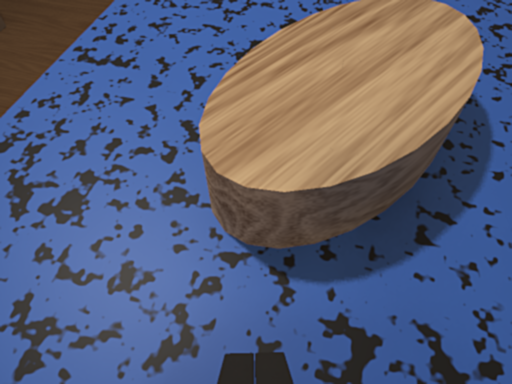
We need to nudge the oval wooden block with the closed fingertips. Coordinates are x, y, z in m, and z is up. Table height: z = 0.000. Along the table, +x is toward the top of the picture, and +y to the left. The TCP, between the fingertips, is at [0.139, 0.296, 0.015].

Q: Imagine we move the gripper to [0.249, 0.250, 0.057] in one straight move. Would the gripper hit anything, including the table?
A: Yes.

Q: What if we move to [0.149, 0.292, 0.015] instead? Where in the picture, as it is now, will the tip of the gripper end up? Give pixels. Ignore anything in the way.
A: [269, 341]
